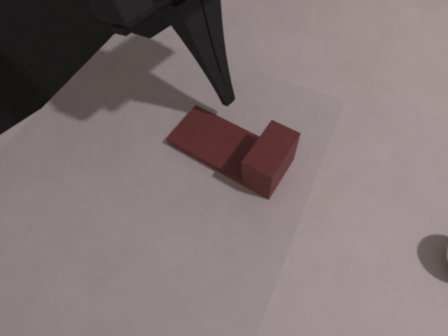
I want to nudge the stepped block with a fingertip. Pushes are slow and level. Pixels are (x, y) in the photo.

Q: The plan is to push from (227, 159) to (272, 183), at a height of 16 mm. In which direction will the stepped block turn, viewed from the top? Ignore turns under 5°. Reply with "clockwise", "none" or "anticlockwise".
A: anticlockwise

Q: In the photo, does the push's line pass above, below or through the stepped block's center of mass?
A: Below it

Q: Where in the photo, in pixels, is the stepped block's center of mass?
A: (246, 152)

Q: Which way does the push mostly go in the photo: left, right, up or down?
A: right
